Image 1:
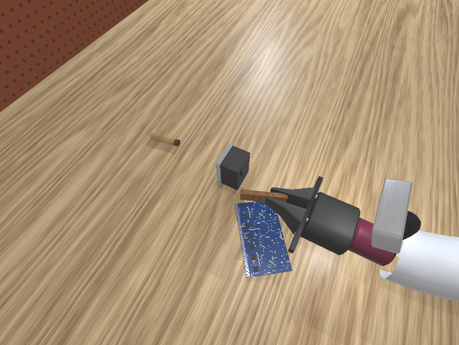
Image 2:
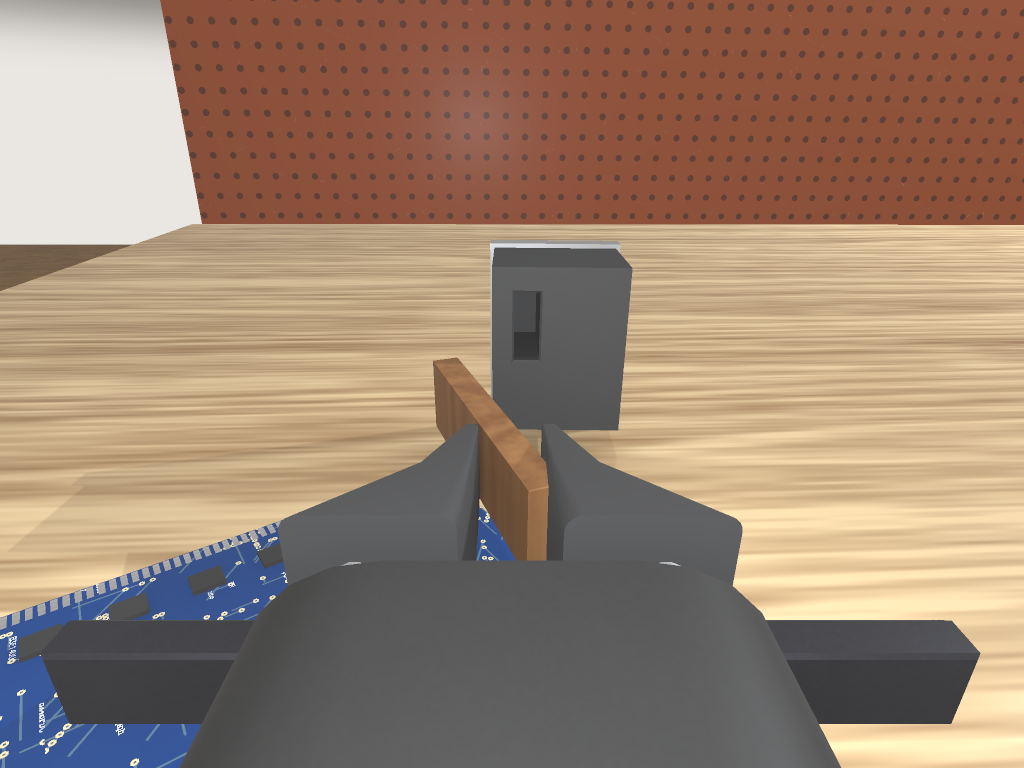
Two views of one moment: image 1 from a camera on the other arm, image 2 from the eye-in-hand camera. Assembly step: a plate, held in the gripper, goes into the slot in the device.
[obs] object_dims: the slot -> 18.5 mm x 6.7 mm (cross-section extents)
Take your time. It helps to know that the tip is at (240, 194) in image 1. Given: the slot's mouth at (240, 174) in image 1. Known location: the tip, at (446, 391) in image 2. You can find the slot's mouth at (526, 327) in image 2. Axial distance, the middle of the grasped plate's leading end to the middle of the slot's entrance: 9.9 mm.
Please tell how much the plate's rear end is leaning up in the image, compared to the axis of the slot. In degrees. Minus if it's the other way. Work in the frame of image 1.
+19
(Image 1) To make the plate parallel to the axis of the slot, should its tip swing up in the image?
yes
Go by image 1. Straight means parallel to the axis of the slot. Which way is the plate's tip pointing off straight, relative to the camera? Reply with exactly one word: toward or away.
toward
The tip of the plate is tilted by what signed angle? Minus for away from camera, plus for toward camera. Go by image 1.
+11°
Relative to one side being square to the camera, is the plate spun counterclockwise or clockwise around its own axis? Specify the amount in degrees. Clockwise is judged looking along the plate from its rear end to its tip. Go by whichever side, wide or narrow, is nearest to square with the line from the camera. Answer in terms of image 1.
Hard to tell from this view: somewhere between 32 degrees clockwise and 2 degrees counterclockwise. A closer look or another angle would help.
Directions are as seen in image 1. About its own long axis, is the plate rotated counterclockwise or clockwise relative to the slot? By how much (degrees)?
1 degree counterclockwise
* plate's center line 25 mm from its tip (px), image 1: (259, 196)
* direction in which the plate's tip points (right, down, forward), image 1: [-0.99, -0.10, 0.06]
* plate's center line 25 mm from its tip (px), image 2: (478, 437)
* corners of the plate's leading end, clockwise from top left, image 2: (432, 360), (457, 357), (459, 421), (436, 425)
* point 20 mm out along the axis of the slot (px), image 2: (529, 354)
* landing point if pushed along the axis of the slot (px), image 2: (450, 376)
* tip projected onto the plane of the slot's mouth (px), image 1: (233, 191)
